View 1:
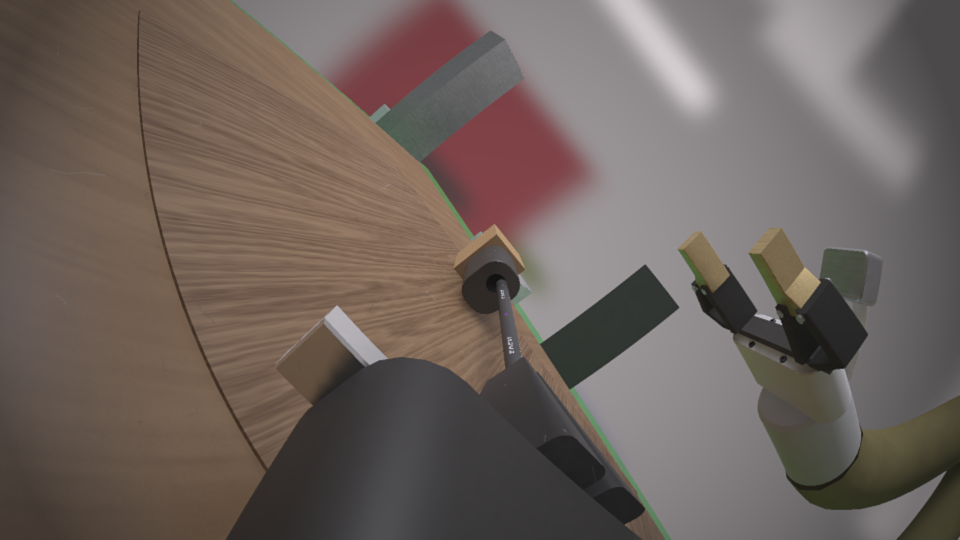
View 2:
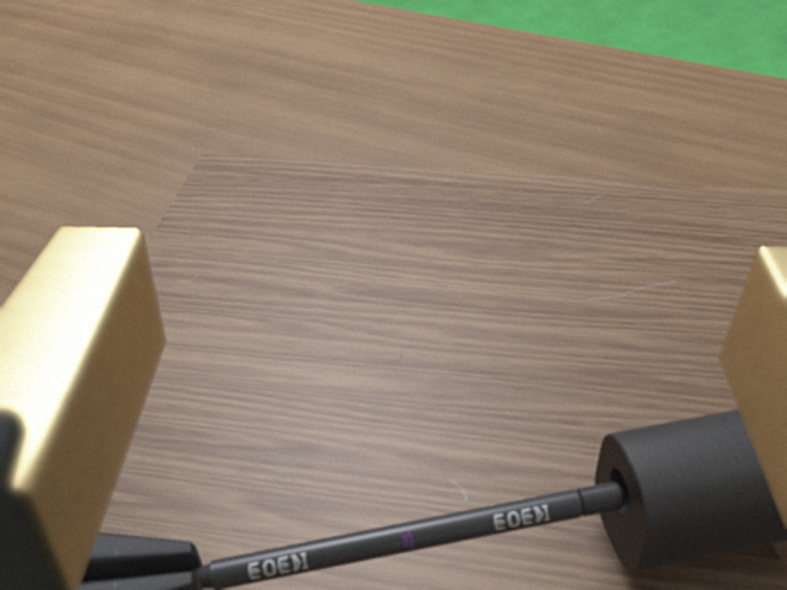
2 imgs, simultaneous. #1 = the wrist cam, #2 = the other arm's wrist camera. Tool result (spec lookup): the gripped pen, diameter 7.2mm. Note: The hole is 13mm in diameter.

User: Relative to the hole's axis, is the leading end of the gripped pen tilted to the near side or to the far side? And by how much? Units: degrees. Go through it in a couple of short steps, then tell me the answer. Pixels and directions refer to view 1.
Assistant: If it were straight, the gripped pen would be seen about 19° from end-on
It's seen about 19° from end-on
Its rear end leans 19 - 19 = 0°
Answer: 0°
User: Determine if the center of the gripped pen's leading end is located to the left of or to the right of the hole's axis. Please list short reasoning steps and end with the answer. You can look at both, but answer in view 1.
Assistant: Leading end at (501, 284), hole at (496, 283)
Gap along the axis ≈ 1.4 mm
Pushed straight in, it lands at (501, 283)
Its miss has a component of 5.2 px right
Scale that way ≈ 1.56 px/mm
Offset = 5.2 / 1.56 = 3.3 mm
Answer: right
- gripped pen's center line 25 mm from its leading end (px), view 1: (503, 298)
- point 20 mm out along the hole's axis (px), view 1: (497, 294)
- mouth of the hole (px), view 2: (620, 492)
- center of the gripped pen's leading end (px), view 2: (620, 494)
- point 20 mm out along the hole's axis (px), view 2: (547, 506)
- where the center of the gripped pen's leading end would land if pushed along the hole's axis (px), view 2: (625, 493)
